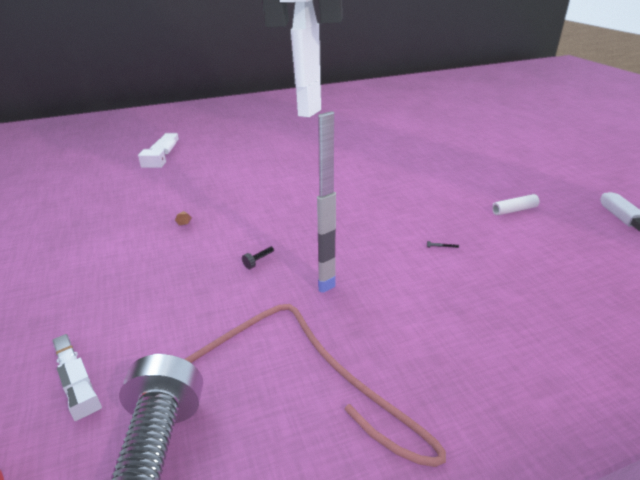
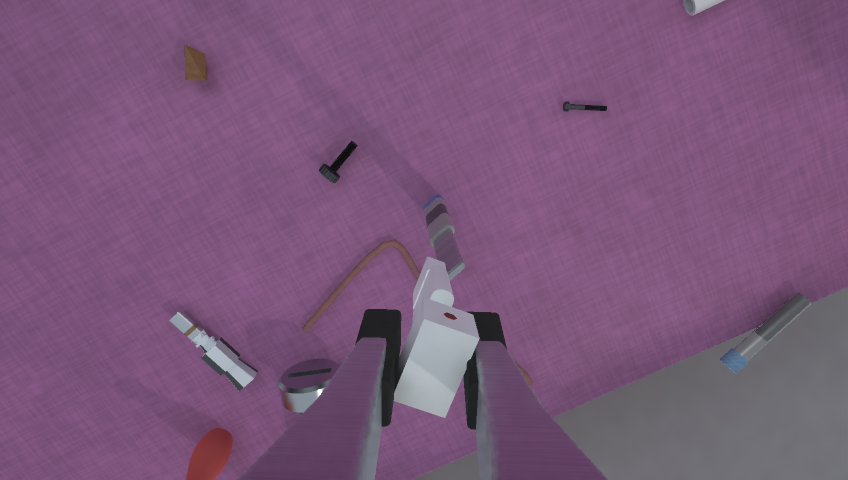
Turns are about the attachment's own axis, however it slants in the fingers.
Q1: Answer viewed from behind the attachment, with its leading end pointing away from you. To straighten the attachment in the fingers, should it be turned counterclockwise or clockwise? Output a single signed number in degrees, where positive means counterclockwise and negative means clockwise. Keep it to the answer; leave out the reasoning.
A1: 19.5

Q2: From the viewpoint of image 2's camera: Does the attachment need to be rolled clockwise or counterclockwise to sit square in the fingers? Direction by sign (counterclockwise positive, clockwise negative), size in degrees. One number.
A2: 19.5

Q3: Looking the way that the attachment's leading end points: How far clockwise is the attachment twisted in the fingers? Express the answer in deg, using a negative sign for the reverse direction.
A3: 19.5
